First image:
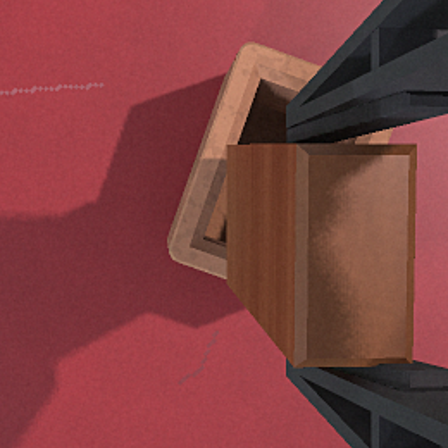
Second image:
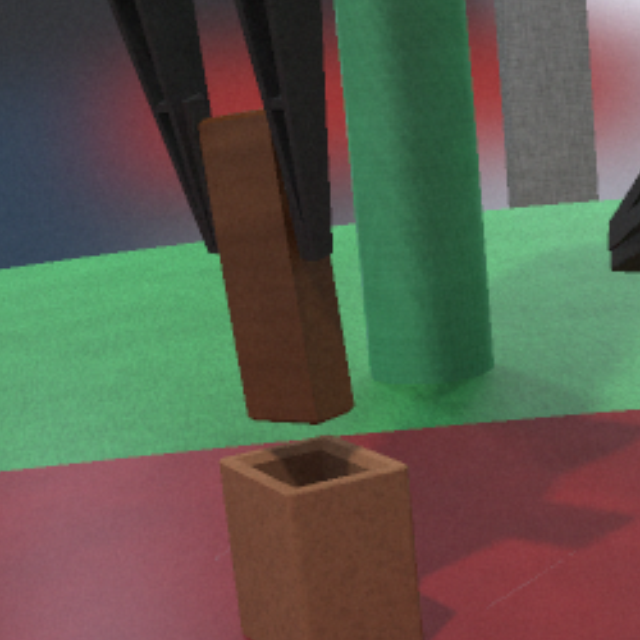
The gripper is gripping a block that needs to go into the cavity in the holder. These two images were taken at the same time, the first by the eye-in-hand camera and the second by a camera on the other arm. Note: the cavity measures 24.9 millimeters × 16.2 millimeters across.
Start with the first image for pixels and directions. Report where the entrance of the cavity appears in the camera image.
x=285, y=177
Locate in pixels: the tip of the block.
x=262, y=213
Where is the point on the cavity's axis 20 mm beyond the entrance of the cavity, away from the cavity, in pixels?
x=303, y=174
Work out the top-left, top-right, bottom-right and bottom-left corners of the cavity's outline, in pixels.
x=261, y=76, x=366, y=114, x=308, y=276, x=203, y=239
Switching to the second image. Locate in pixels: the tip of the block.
x=301, y=416
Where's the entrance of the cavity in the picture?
x=310, y=461
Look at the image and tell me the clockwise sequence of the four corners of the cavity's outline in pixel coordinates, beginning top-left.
x=245, y=458, x=319, y=441, x=379, y=465, x=299, y=484
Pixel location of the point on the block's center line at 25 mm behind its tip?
x=279, y=288
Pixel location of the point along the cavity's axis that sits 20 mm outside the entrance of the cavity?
x=299, y=357
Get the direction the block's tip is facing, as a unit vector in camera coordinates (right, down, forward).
[0.13, 0.93, 0.34]
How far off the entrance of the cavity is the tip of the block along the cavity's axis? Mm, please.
7.3 mm
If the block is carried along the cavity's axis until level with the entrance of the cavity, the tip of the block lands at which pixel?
x=305, y=453
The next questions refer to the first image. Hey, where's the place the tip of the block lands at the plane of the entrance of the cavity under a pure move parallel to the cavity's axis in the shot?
x=258, y=213
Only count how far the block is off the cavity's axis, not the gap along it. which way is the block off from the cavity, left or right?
left
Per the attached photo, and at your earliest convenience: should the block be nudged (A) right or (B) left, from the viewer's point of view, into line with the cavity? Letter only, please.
A
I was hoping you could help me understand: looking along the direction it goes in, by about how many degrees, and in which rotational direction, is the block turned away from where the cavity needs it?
20° counterclockwise
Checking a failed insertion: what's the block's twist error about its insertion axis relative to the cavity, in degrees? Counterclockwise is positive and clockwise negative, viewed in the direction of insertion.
20°
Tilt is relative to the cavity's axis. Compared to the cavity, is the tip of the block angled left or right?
Left.
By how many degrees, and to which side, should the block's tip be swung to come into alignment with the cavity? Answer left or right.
2 degrees, right
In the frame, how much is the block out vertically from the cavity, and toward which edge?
5.2 mm, toward the bottom edge
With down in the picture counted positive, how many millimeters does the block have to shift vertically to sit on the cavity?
-5.2 mm
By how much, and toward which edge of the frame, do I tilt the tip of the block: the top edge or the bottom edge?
3° toward the bottom edge
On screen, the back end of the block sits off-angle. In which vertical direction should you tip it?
Up
